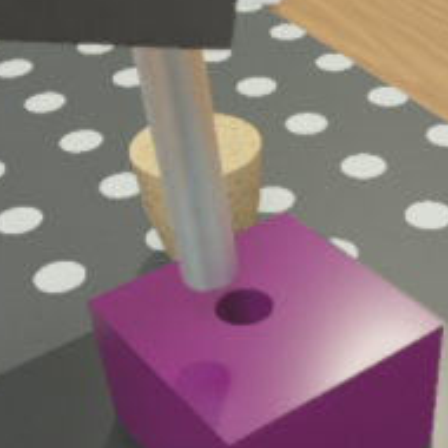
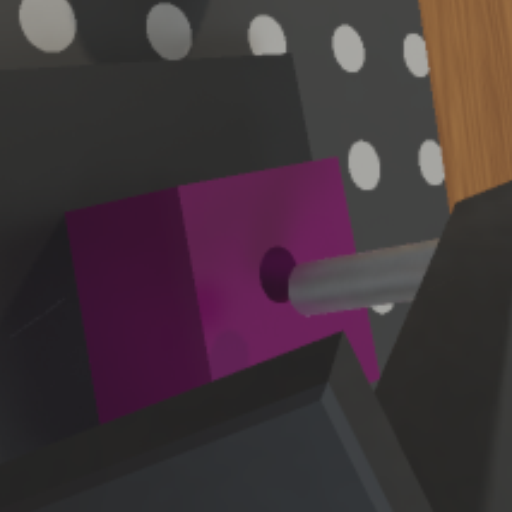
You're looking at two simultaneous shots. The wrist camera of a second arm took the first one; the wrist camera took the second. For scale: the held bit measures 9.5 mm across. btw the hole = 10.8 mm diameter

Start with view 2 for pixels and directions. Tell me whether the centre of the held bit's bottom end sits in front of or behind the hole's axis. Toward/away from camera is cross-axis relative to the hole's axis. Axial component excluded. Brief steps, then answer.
View 2: leading end at [302, 289], hole at [279, 274]
View 1: leading end at [211, 277], hole at [244, 306]
Let g be the gap along the axis, d the offset away from view 2's camera, and s the offset downward in view 2
s ≈ 3.4 mm
In view 2 it looks 3.8 mm out along the axis: 0.74 g + 0.67 d - 0.01 s = 3.8
In view 1 it looks -5.0 mm across the axis (right is positive): 0.9 d + 0.43 s = -5.0
Solving: g = 11.7 mm, d = -7.2 mm
Answer: In front

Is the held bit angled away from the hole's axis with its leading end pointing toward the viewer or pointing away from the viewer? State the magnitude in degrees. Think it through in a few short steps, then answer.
If it were straight, the held bit would be seen about 49° from end-on
It's seen about 46° from end-on
Its back end leans 49 - 46 = 3° toward the viewer, so its leading end points away from the viewer
Answer: 3 degrees away

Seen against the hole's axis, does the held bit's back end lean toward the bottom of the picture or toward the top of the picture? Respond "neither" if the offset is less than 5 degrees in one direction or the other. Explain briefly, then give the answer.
Leading end at [302, 289]
20 mm back along its center line: [386, 276]
If it were straight, that would be at [390, 275]
The difference has a component of 0.1 px toward the top of the picture
At about 5.88 px/mm, that's 0.1 / 5.88 = 0.0 mm
Its back end leans asin(0.0 / 20) = 0° that way
Answer: neither
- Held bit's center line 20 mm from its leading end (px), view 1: [191, 172]
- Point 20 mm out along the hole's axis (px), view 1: [234, 211]
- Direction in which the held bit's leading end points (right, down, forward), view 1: [0.07, 0.68, 0.73]
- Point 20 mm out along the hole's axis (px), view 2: [360, 260]
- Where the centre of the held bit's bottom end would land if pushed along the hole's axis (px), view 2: [255, 297]
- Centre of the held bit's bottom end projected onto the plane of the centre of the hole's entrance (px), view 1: [218, 330]
